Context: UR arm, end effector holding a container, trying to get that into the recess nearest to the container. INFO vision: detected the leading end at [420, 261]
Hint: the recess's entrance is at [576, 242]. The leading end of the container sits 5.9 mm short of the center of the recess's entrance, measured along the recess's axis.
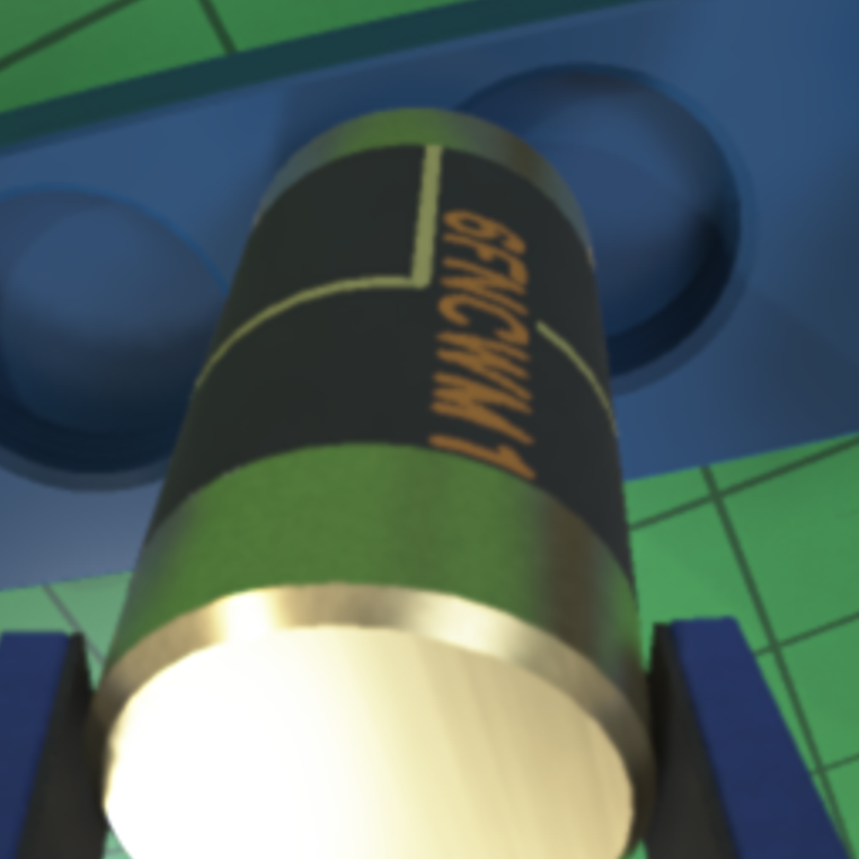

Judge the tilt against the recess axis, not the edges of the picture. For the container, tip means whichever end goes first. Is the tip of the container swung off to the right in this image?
Yes.
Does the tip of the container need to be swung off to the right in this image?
No.
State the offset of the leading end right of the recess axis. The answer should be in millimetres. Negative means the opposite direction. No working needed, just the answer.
-20.4
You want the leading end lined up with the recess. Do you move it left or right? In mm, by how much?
Right, 20.4 mm
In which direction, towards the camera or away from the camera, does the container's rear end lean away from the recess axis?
Away
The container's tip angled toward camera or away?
toward
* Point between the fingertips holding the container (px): [370, 719]
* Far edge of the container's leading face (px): [442, 390]
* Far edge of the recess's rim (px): [591, 389]
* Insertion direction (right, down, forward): [0.01, -0.46, 0.89]
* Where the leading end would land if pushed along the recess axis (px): [420, 242]
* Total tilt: 4°
